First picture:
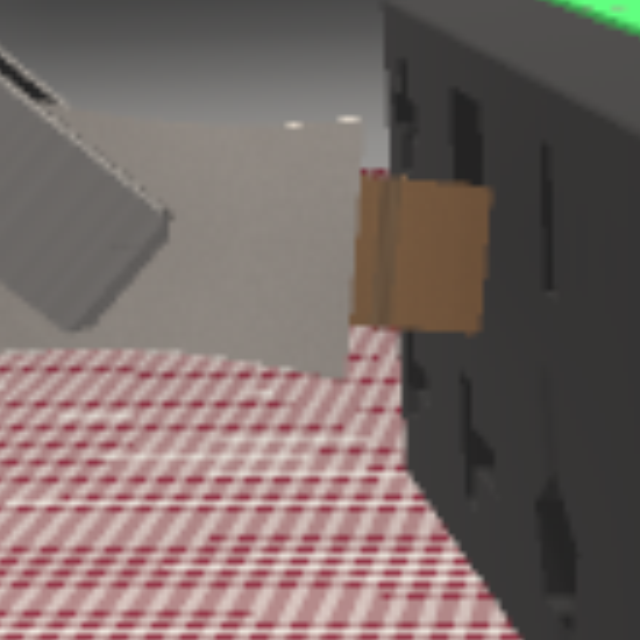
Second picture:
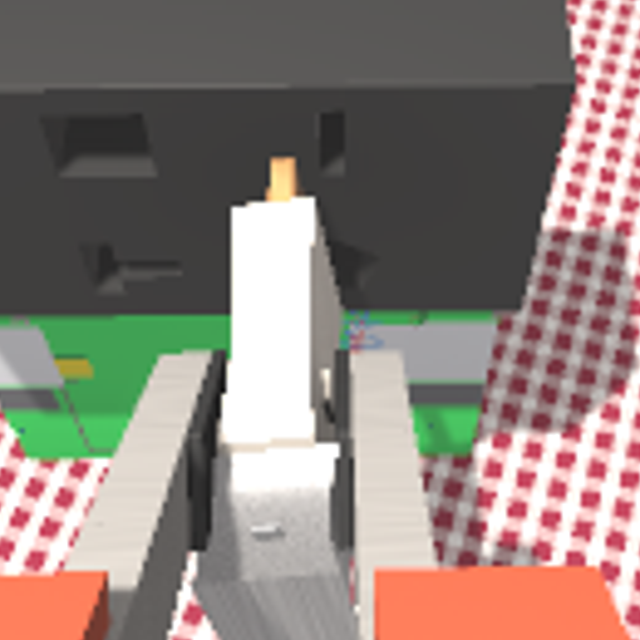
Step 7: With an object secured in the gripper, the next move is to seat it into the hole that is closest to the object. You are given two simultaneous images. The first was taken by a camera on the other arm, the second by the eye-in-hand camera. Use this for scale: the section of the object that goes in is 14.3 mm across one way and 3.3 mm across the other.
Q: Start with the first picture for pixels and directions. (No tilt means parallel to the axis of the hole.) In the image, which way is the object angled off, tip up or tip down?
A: Tip down
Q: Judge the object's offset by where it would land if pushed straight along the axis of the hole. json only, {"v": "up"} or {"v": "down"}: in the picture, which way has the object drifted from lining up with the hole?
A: {"v": "down"}
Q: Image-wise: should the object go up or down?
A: Up
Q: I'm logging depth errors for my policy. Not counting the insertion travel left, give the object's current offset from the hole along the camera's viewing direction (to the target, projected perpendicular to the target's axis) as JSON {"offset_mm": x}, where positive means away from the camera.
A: {"offset_mm": 7}
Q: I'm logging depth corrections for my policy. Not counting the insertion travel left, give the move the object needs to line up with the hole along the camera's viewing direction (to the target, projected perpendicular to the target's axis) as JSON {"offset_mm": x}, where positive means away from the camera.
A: {"offset_mm": -7}
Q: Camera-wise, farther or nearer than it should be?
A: Farther
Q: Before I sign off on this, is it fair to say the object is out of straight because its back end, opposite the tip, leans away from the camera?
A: No
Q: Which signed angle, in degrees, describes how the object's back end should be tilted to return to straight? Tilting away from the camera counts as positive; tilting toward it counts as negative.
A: +2°
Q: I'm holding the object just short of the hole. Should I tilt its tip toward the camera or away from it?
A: Toward the camera.
